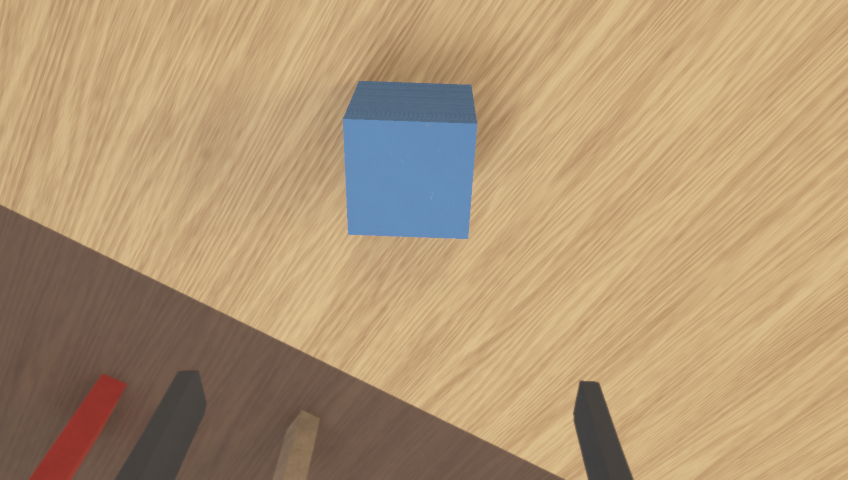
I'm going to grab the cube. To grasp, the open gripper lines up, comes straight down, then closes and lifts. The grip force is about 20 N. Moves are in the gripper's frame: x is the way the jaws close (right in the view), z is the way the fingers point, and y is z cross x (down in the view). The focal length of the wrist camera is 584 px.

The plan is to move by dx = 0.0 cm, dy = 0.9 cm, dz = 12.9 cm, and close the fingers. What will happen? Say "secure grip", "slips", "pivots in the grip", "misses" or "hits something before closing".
misses

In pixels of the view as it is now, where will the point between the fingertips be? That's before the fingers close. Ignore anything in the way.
[410, 189]
